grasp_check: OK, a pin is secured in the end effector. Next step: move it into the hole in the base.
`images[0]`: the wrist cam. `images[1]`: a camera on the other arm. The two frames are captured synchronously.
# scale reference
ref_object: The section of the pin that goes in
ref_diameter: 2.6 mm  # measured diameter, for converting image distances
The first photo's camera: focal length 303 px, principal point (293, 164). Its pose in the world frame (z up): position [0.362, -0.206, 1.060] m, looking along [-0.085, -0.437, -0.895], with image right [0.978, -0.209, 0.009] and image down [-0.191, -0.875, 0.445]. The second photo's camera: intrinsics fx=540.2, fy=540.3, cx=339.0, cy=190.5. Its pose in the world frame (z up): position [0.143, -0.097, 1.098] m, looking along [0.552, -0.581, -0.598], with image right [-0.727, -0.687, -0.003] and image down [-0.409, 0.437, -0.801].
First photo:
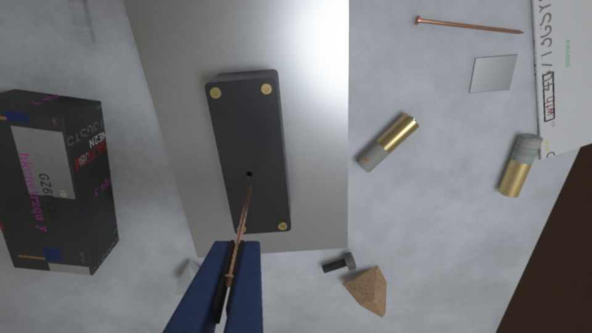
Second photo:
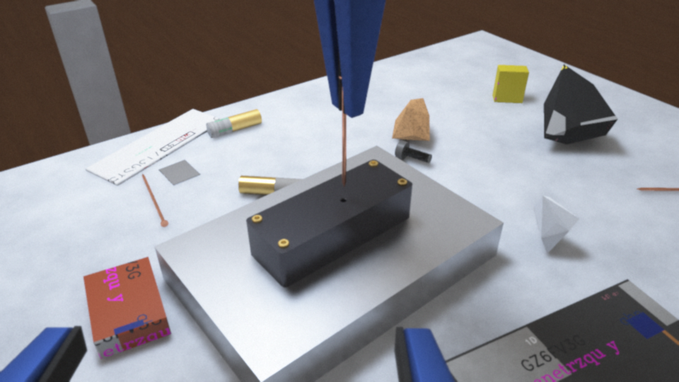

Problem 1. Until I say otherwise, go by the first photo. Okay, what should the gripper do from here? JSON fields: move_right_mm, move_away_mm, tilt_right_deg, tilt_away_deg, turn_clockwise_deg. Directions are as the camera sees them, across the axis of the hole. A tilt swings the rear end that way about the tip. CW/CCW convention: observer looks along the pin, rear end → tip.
{"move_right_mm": -2.5, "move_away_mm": -1.3, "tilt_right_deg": 0, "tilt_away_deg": 0, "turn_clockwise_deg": 0}
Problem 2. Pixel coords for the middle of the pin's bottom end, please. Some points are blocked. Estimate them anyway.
(251, 183)
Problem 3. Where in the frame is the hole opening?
(249, 174)
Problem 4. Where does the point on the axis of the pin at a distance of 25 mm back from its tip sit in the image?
(245, 208)
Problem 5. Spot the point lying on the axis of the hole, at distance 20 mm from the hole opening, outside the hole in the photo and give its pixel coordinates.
(244, 192)
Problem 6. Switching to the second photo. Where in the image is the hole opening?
(343, 199)
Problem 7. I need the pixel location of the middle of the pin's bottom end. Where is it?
(344, 187)
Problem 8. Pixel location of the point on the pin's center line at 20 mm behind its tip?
(344, 159)
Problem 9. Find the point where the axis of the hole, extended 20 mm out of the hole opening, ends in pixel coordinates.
(343, 172)
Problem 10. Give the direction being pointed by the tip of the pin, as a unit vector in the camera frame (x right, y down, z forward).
[0.00, 0.80, 0.60]
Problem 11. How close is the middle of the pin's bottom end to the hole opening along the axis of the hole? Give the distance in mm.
7.7 mm
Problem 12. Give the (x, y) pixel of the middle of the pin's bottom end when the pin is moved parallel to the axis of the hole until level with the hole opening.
(344, 197)
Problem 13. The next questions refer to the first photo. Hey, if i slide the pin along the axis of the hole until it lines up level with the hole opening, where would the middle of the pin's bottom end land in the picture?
(252, 177)
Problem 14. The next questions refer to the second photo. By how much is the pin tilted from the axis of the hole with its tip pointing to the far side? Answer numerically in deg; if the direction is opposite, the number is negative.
0
